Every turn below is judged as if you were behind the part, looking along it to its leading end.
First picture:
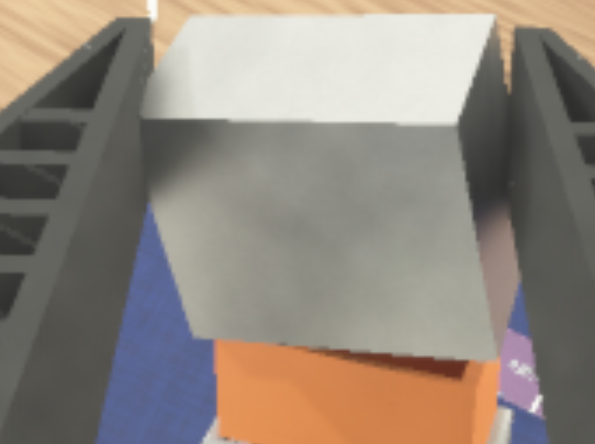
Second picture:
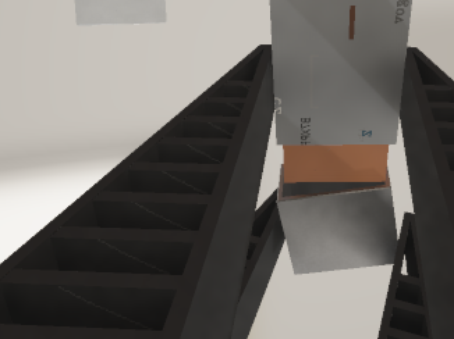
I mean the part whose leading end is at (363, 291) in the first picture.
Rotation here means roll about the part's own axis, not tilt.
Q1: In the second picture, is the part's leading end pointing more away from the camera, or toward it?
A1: toward
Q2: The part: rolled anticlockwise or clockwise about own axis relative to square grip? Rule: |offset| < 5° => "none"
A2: clockwise
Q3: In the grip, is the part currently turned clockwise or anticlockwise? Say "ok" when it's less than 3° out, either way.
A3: clockwise
